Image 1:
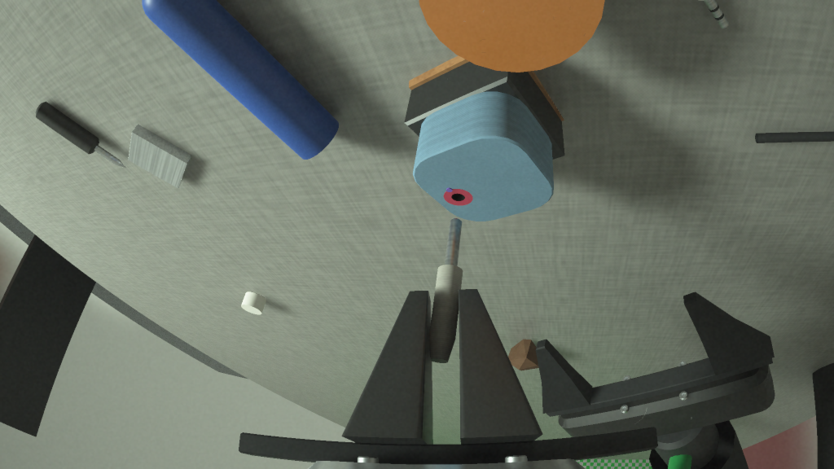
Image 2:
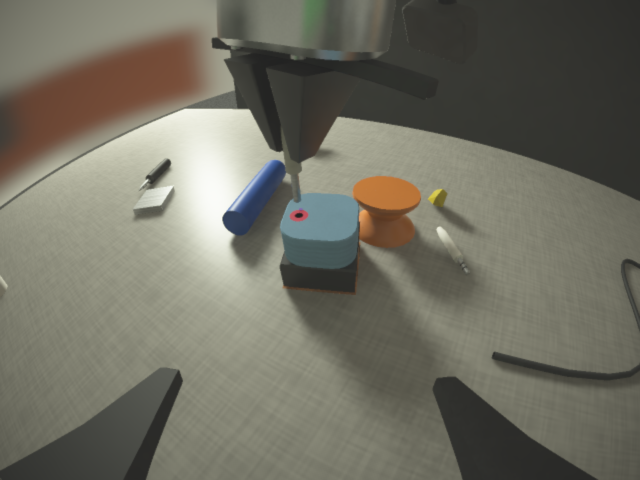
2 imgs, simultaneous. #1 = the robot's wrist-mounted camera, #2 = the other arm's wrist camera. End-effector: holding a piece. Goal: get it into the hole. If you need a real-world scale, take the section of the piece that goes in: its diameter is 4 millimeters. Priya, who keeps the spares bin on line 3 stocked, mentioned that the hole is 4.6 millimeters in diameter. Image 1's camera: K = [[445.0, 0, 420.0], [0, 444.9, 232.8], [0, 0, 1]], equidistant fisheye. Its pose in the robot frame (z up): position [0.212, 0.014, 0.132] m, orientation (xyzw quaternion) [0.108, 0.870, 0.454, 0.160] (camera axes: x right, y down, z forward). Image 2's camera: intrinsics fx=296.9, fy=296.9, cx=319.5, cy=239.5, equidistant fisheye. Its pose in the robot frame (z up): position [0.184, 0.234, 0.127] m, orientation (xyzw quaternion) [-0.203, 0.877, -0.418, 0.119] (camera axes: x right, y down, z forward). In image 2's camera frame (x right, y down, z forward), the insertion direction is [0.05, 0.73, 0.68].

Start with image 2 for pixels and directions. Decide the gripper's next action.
It's lined up and straight, so guide it straight in.
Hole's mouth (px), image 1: (458, 197)
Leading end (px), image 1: (456, 220)
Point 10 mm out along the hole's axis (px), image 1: (455, 222)
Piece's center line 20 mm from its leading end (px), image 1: (449, 276)
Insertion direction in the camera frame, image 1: [0.13, -0.86, 0.49]
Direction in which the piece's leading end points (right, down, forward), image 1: [0.14, -0.86, 0.49]
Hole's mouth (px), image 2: (298, 215)
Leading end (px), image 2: (297, 201)
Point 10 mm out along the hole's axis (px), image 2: (297, 200)
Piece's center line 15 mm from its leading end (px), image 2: (294, 175)
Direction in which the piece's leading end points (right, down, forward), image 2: [0.05, 0.73, 0.68]
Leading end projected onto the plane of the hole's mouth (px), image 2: (299, 215)
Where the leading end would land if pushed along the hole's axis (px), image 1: (458, 197)
